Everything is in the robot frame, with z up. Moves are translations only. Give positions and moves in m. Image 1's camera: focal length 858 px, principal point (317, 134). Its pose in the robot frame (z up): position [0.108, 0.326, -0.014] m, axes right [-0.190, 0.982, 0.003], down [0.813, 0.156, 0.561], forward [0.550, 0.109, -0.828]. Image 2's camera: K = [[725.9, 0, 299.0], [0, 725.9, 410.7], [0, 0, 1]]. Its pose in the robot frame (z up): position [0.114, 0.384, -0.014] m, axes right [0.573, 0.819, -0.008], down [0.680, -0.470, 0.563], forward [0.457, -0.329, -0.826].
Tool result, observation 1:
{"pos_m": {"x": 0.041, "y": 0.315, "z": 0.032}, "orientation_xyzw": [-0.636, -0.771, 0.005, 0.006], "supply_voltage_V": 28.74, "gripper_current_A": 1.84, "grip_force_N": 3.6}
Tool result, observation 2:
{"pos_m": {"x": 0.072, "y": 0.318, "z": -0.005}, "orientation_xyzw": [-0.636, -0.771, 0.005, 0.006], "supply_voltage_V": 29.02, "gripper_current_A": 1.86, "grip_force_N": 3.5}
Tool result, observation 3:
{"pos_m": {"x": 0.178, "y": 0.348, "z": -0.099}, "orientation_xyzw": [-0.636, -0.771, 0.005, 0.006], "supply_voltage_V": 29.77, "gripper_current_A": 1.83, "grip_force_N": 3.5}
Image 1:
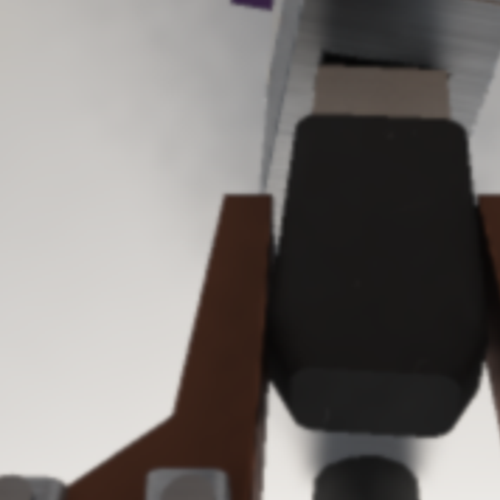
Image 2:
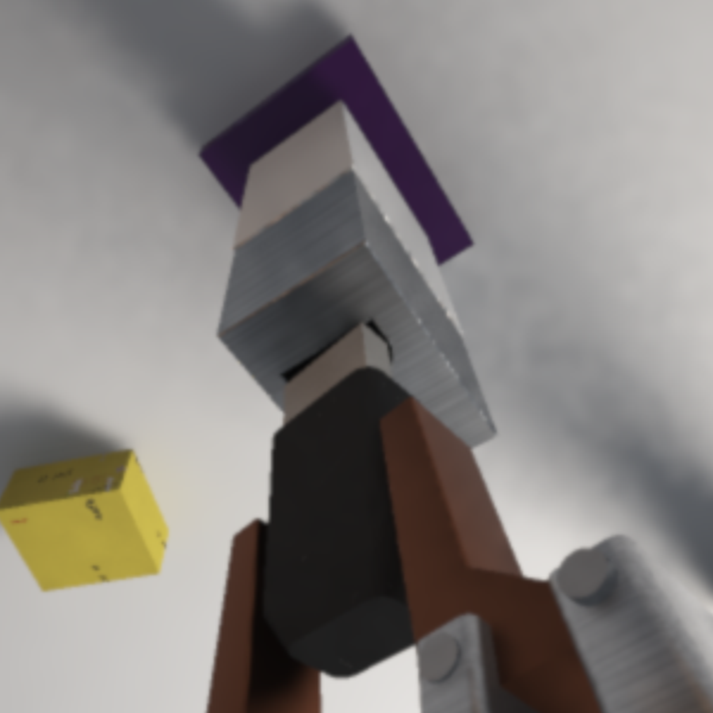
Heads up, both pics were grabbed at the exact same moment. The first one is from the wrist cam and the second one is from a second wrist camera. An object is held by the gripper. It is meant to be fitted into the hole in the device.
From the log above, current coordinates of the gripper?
{"x": 0.178, "y": 0.348, "z": -0.099}

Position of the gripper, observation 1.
{"x": 0.041, "y": 0.315, "z": 0.032}

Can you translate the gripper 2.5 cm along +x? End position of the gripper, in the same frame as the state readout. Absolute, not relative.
{"x": 0.203, "y": 0.348, "z": -0.099}

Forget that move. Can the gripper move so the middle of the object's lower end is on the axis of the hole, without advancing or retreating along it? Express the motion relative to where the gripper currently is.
{"x": 0.000, "y": 0.000, "z": 0.000}
